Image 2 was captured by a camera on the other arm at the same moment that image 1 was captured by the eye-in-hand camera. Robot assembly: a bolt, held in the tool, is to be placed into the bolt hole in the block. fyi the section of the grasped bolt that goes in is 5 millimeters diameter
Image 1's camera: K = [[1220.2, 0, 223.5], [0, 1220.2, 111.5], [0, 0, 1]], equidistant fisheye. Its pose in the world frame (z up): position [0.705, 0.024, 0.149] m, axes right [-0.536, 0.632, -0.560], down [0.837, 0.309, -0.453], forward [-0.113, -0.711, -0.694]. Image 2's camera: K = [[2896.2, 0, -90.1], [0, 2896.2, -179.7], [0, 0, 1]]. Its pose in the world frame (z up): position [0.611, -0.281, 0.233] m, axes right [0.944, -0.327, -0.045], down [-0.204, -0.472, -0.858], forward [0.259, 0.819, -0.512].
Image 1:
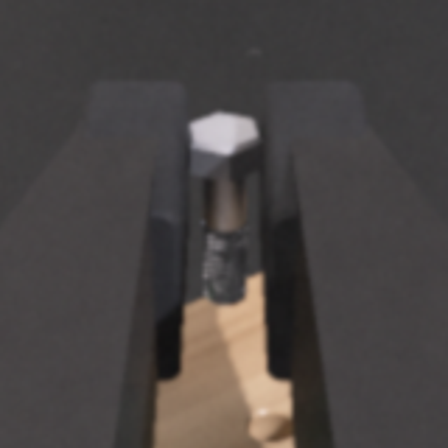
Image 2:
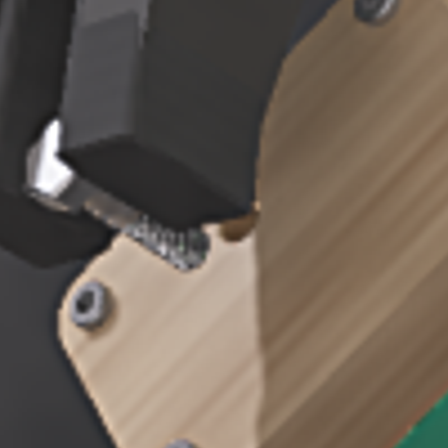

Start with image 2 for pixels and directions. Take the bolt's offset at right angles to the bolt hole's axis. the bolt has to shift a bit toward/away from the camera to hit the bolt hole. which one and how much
away, 9.9 mm
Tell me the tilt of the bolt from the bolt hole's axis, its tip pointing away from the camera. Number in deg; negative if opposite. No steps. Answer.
-0.5
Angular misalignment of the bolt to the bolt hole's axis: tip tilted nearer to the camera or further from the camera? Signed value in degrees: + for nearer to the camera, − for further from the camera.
0.5
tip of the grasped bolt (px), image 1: (226, 295)
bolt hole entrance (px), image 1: (271, 425)
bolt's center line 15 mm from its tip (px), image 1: (224, 184)
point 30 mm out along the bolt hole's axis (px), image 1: (276, 198)
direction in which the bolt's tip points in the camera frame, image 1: [0.01, 0.89, 0.46]
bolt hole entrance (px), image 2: (237, 219)
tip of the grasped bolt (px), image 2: (194, 251)
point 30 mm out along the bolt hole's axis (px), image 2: (47, 99)
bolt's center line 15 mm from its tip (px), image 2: (97, 187)
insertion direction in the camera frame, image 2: [0.70, 0.48, 0.52]
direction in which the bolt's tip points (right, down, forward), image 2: [0.69, 0.50, 0.51]
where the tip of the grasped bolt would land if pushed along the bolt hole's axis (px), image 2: (265, 295)
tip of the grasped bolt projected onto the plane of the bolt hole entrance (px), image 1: (226, 372)
